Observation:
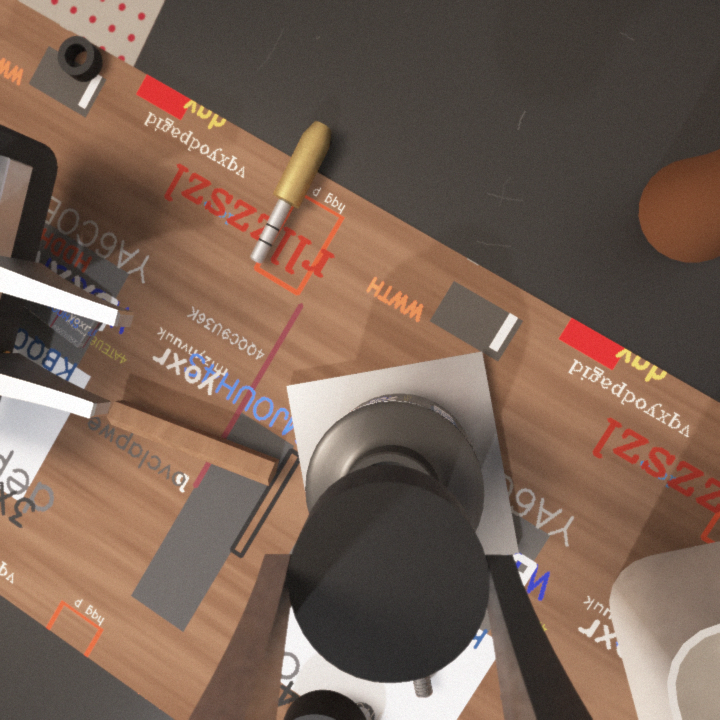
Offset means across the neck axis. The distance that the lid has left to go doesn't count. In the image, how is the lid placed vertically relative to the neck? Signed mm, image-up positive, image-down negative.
+3 mm
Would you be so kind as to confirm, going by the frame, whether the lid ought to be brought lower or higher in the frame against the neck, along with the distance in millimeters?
Lower, 3 mm
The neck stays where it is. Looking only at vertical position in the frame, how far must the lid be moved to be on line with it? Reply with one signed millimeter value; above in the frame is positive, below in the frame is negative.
-3 mm
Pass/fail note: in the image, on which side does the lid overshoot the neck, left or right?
Right
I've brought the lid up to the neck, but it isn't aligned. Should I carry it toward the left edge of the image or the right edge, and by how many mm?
The left edge, 4 mm
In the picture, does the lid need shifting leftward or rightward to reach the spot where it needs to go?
It needs shifting leftward.
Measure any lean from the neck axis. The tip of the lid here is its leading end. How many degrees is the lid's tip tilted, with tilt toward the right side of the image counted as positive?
-5°
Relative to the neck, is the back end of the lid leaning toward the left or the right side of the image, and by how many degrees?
Toward the right side, 5 degrees
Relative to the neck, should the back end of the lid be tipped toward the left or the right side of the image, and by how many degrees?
Toward the left side, 5 degrees
